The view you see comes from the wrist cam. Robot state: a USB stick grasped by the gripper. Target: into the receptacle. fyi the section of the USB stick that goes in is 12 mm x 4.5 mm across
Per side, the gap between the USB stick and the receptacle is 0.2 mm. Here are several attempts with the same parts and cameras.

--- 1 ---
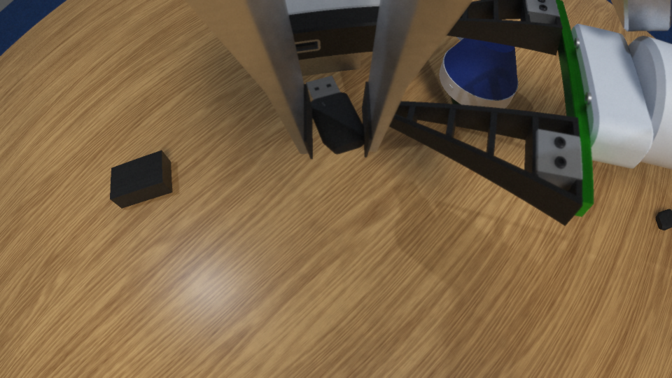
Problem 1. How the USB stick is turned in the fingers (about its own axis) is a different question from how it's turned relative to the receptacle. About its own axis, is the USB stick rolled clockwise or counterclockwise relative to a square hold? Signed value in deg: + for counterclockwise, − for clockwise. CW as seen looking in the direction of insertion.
0
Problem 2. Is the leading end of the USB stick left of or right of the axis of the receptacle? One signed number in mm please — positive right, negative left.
3.3
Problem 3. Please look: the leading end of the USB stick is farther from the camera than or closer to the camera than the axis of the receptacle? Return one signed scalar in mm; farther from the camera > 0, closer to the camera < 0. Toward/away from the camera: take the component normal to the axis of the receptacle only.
0.4
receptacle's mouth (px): (305, 46)
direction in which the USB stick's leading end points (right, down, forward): [-0.33, -0.83, 0.45]

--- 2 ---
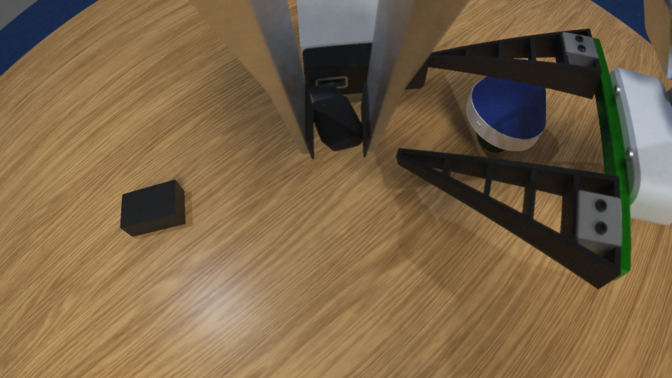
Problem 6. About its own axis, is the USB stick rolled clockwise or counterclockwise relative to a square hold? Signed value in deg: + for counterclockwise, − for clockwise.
2
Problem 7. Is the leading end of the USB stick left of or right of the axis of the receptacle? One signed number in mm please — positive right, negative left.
-5.0
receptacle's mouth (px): (331, 83)
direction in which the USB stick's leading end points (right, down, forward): [-0.29, -0.76, 0.59]
